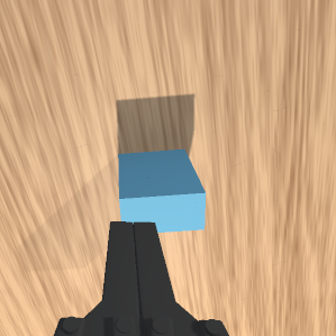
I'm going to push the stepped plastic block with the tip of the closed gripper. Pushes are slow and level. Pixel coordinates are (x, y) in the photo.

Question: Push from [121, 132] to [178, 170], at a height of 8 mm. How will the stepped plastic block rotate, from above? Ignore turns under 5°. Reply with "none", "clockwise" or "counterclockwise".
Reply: clockwise
